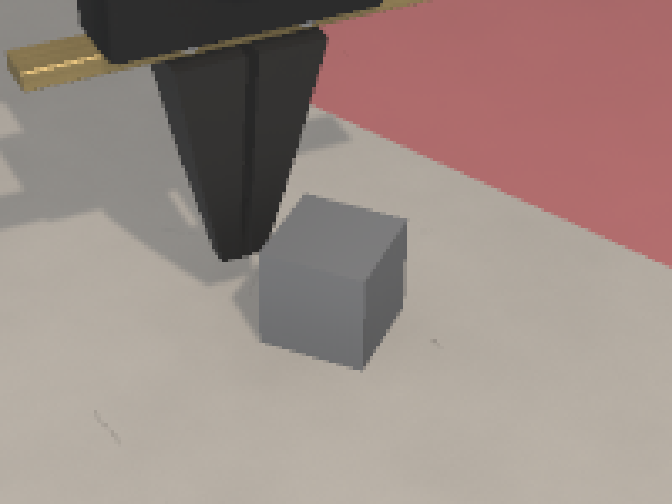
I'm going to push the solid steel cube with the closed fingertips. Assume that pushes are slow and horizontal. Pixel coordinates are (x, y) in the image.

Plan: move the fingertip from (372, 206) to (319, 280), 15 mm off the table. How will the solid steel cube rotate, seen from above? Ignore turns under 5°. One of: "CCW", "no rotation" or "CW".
CCW
